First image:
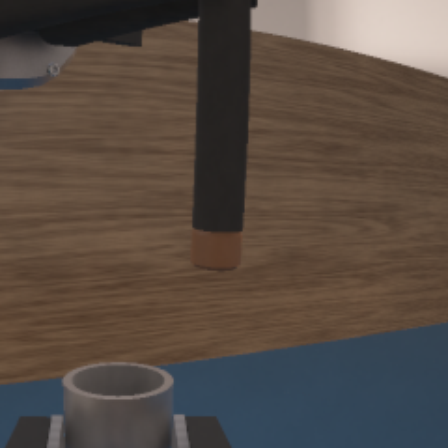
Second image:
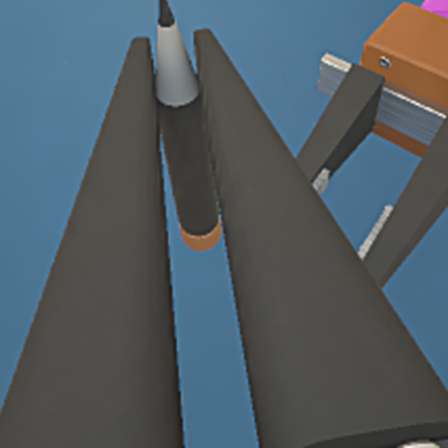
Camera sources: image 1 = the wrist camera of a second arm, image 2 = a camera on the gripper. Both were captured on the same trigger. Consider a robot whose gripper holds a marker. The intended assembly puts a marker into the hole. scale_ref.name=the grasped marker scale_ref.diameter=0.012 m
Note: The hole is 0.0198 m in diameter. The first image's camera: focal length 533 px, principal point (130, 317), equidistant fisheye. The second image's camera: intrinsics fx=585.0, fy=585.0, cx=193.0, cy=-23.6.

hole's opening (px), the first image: (118, 379)
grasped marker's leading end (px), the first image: (215, 266)
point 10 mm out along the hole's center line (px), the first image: (118, 333)
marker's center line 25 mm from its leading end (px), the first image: (220, 160)
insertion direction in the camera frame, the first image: [-0.01, 0.97, 0.22]
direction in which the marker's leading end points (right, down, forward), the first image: [-0.02, 0.95, 0.33]
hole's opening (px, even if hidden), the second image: (302, 258)
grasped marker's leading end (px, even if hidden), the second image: (201, 232)
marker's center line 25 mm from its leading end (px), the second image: (193, 184)
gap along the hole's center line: 21.9 mm
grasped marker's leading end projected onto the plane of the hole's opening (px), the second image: (211, 262)
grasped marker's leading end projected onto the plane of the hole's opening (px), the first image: (211, 354)

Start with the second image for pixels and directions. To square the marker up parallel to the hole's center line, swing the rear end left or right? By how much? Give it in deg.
4 degrees left

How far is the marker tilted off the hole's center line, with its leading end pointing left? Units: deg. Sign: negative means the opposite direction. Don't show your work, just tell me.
4

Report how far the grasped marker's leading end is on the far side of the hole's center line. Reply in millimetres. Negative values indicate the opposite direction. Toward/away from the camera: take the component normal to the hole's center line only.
4.3

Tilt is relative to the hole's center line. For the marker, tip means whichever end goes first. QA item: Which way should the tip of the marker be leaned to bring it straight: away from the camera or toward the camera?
The tip should be leaned 5° away from the camera.

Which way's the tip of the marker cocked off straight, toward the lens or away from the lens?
Toward
